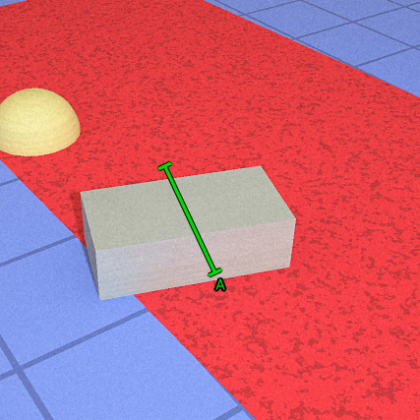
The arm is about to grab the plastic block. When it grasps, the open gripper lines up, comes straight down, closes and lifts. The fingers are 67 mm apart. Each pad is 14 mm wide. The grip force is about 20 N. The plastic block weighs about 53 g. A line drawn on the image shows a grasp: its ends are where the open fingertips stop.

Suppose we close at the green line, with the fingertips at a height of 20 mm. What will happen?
It's held firmly, and lifts cleanly.
